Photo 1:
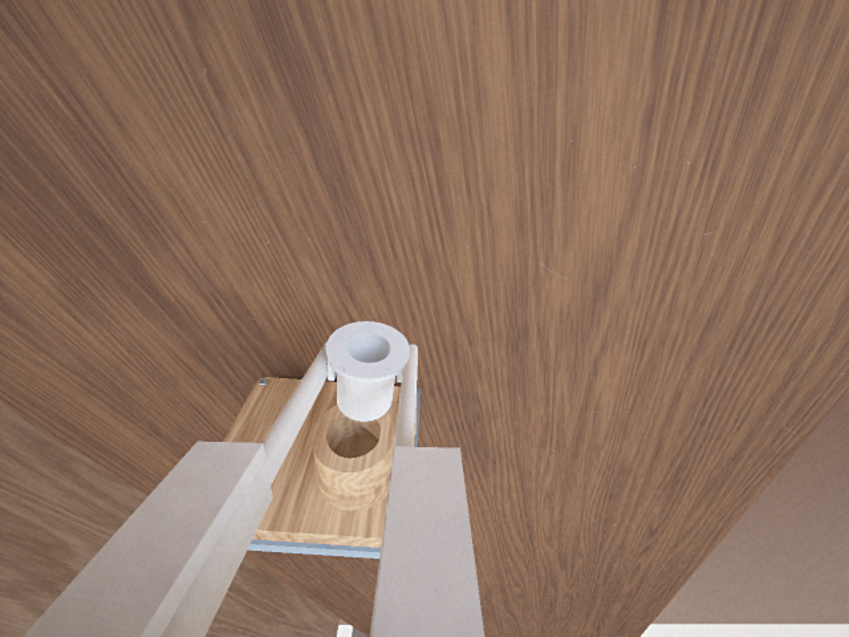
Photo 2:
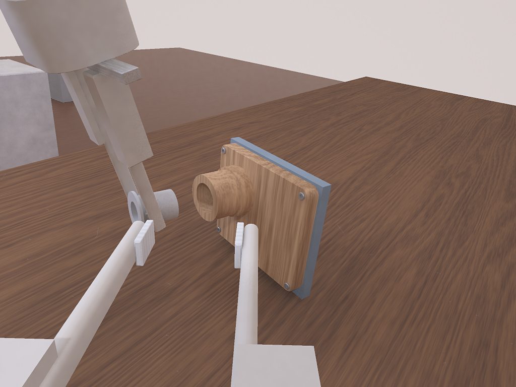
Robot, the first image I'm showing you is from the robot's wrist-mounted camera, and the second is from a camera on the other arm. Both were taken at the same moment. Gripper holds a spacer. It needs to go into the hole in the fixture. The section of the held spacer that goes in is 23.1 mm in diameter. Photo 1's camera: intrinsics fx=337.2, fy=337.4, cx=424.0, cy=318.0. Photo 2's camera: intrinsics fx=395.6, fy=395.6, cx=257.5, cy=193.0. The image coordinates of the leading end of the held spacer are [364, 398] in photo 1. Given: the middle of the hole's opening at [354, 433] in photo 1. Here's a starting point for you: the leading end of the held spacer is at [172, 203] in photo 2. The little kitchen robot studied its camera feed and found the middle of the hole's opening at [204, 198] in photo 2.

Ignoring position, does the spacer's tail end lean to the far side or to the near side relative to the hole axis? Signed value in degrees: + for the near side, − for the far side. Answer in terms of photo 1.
0.0
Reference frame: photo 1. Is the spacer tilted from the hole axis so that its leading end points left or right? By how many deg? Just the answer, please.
5.4 deg left
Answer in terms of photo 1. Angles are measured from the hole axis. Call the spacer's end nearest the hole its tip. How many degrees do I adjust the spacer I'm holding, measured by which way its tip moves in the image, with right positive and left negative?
5.4°
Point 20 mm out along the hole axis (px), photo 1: [351, 406]
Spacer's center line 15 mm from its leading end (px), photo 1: [366, 374]
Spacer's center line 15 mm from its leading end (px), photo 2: [153, 207]
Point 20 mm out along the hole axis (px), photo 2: [182, 204]
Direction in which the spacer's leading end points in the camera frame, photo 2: [0.83, -0.20, 0.52]
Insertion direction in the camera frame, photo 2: [0.78, -0.21, 0.59]
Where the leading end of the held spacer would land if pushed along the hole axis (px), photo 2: [200, 196]
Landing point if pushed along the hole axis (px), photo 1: [366, 431]
